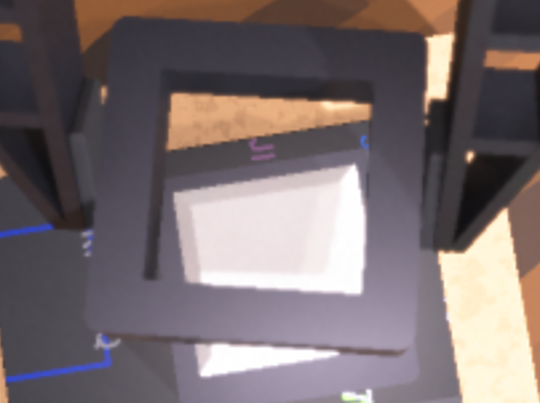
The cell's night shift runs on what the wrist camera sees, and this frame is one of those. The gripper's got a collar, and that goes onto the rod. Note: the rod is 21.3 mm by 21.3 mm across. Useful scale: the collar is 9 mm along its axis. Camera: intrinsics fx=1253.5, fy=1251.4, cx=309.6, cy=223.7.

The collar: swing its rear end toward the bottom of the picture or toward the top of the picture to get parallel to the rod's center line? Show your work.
Leading end at (264, 196)
10 mm back along its center line: (259, 176)
If it were straight, that would be at (260, 185)
The difference has a component of 8.6 px toward the top of the picture
At about 9.77 px/mm, that's 8.6 / 9.77 = 0.9 mm
Its rear end leans asin(0.9 / 10) = 5° that way, so its leading end points toward the bottom of the picture
So: Down
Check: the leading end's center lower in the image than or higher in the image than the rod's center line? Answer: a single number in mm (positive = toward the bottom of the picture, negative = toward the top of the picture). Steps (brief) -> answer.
Leading end at (264, 196), rod at (277, 268)
Gap along the axis ≈ 5.4 mm
Pushed straight on, it lands at (265, 201)
Its miss has a component of 67.3 px toward the top of the picture
Scale that way ≈ 8.77 px/mm
Offset = 67.3 / 8.77 = 7.7 mm
So: -7.7
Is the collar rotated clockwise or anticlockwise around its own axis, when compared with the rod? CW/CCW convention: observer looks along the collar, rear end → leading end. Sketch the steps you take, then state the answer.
Across its leading end, its midline runs from (113, 187) to (416, 205)
Matched to the rod, that would run from (113, 219) to (414, 172)
So it's rolled about 12° clockwise
So: Clockwise
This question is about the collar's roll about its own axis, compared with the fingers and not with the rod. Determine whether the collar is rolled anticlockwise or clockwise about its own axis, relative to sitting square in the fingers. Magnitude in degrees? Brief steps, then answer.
Across its leading end, its midline runs from (113, 187) to (416, 205)
Square in the fingers, that would run from (113, 187) to (416, 205)
So it's rolled about 0°
So: 0°
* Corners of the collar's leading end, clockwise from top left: (126, 42), (423, 58), (408, 357), (99, 338)
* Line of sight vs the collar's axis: 12°
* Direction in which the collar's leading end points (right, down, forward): [0.02, 0.17, 0.98]
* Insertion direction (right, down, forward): [0.00, 0.09, 1.00]
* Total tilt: 5°
